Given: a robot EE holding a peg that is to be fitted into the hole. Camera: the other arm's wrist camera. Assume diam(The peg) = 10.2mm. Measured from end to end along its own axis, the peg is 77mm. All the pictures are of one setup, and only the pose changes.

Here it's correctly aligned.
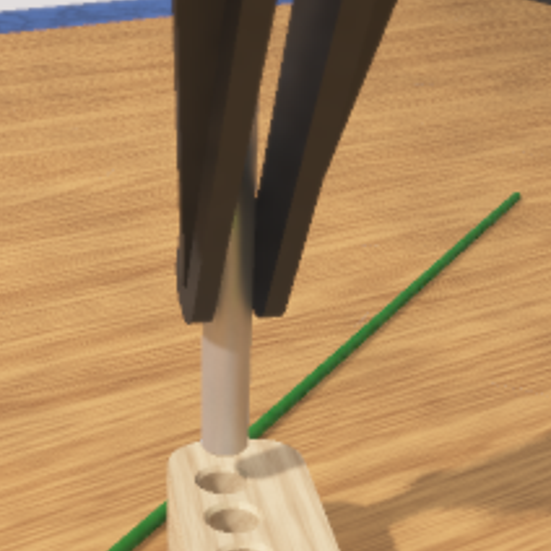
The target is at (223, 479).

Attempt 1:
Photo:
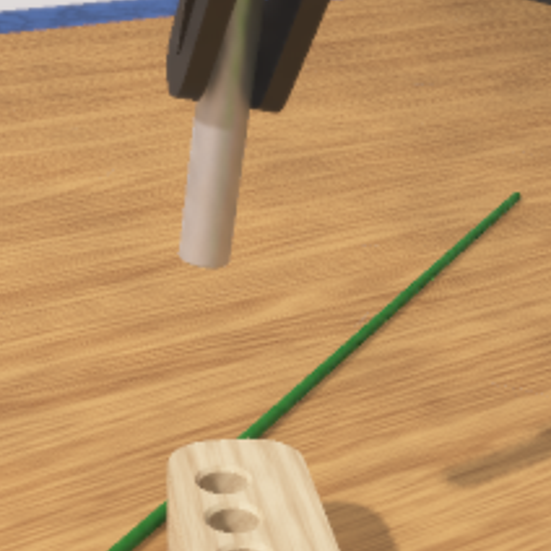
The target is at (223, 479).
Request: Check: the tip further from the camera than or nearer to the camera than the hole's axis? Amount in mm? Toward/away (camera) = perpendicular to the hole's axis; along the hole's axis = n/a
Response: Nearer, 1.5 mm
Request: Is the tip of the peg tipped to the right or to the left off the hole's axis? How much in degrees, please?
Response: Left, 6°
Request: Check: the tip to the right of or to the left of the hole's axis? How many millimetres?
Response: Left, 4.9 mm
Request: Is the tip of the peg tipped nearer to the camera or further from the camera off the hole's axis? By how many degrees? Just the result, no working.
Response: Nearer, 2°
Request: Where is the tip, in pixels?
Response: (204, 260)

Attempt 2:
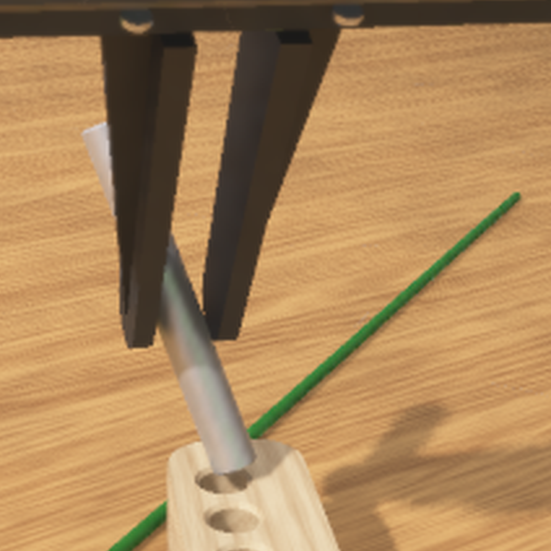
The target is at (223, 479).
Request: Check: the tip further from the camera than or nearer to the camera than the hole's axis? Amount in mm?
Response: Further, 2.0 mm
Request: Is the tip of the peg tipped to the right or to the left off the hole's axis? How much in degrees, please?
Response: Right, 22°
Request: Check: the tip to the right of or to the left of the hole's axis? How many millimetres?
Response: Right, 2.7 mm
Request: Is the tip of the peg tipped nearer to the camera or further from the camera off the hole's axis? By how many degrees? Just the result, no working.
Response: Nearer, 15°
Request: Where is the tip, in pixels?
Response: (236, 466)

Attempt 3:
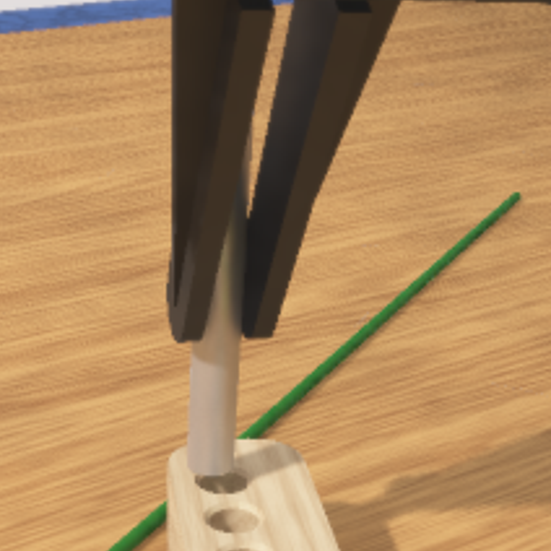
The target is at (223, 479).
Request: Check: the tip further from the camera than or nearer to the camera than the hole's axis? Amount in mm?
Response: Nearer, 0.8 mm
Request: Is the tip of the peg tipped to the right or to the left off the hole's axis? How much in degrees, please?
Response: Left, 2°
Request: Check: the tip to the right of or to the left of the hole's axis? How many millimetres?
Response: Left, 3.0 mm
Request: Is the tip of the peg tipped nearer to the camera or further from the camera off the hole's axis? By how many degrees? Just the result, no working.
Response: Nearer, 3°
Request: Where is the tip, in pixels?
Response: (210, 467)

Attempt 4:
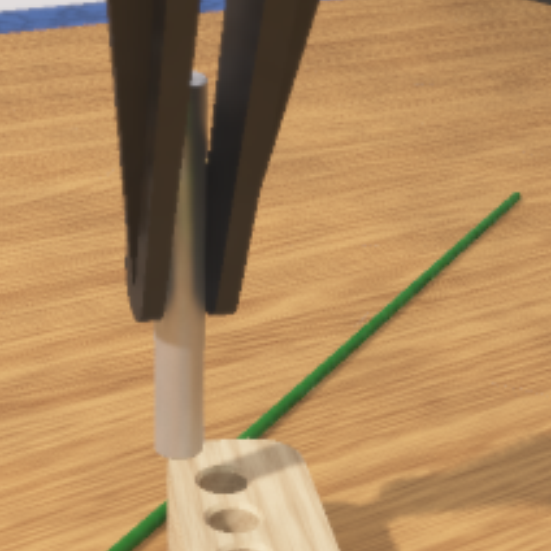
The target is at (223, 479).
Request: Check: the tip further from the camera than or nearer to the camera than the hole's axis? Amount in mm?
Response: Nearer, 5.7 mm
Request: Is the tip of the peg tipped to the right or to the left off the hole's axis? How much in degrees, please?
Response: 0°
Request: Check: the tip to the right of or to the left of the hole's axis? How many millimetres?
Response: Left, 9.7 mm
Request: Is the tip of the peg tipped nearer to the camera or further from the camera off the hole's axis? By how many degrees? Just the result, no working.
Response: 0°
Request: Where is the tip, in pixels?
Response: (179, 449)

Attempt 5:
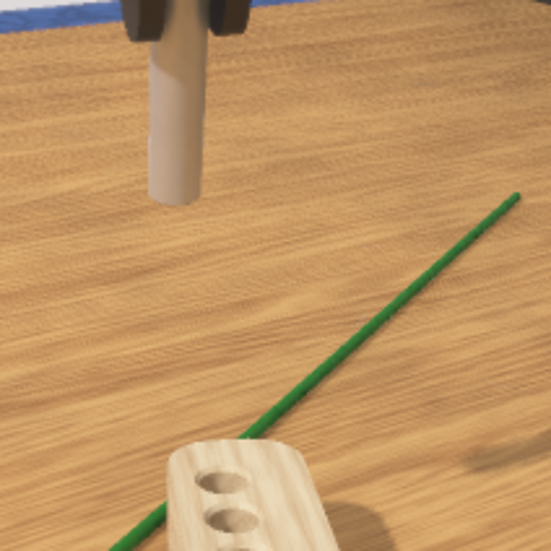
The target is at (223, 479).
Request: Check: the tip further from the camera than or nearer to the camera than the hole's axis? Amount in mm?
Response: Nearer, 2.6 mm
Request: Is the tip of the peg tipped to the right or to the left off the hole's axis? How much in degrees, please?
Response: Left, 2°
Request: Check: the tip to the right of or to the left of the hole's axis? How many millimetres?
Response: Left, 10.7 mm
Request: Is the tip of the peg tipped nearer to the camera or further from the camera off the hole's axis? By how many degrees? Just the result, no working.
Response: Further, 10°
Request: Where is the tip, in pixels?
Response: (174, 194)

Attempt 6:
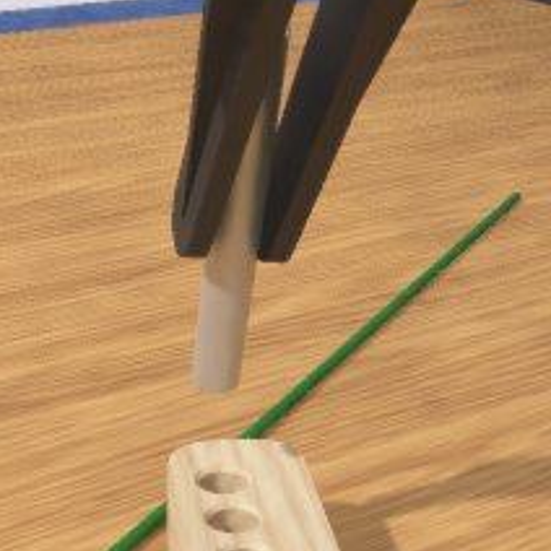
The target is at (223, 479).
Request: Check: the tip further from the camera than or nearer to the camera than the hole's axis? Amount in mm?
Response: Further, 1.4 mm
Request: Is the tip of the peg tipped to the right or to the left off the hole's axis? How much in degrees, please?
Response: Left, 5°
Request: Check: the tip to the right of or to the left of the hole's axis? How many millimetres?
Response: Left, 2.3 mm
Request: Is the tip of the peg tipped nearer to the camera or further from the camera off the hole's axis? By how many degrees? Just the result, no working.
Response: Further, 11°
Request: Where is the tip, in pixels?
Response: (215, 380)
